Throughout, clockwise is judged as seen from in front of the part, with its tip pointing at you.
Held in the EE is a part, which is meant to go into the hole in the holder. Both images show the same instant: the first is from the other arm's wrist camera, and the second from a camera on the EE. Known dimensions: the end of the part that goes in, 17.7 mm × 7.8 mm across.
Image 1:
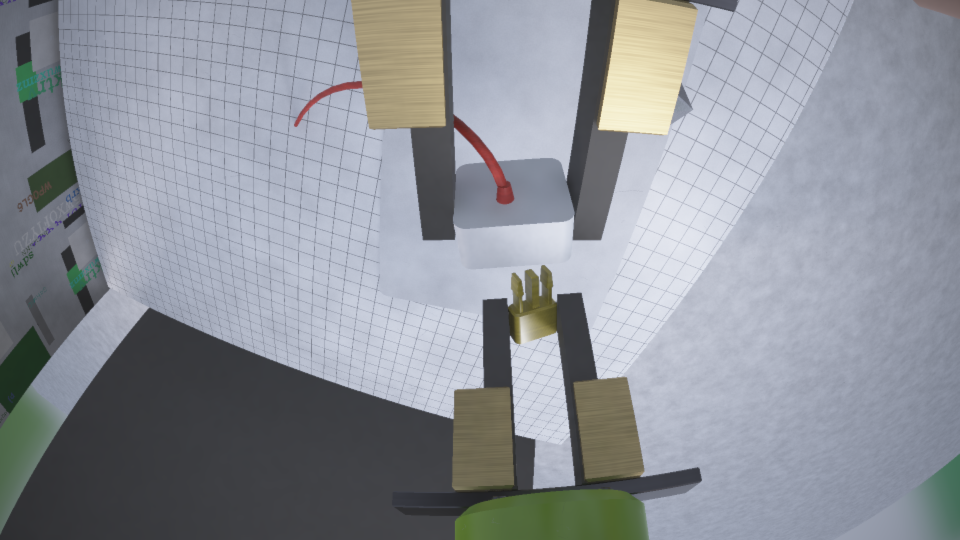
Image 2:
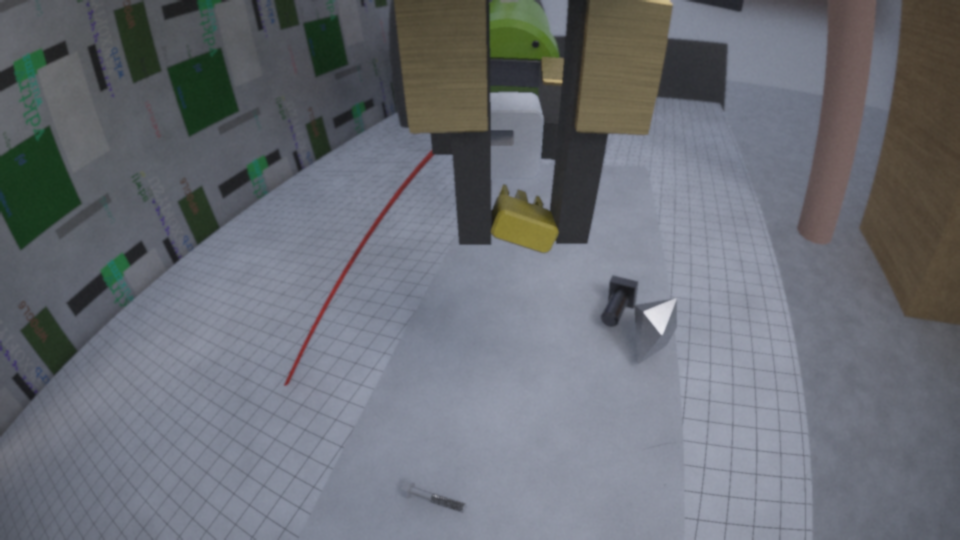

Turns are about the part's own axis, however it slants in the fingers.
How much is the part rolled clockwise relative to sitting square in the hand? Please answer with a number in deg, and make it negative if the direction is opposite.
-20.0
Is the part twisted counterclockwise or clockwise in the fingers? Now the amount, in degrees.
Counterclockwise, 20.0°
